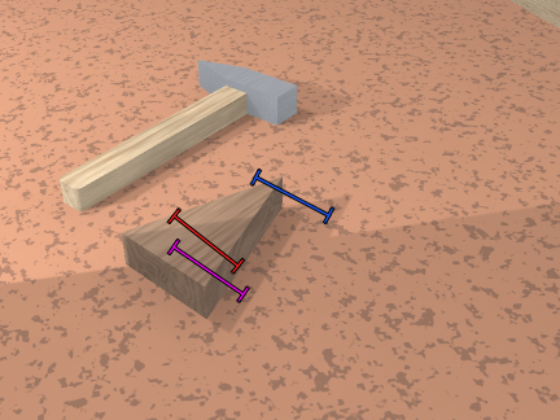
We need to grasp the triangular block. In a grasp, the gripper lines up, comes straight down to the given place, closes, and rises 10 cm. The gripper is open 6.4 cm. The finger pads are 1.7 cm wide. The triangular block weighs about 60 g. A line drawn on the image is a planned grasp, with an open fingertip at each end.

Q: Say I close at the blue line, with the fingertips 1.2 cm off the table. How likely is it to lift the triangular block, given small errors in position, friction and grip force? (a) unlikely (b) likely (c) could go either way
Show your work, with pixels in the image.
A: Open fingertips: (255, 177) and (328, 215)
Way in: clear.
The fingers overlap it by 1.3 cm from their tips.
Width at the pads: 0.4 cm
Once gripped, the pads press on it about 20° from head-on.
Weight: about 60 g
Center of mass: (205, 244), 7.0 cm horizontally from the middle of where it's gripped
The pads can hold that.
Answer: b
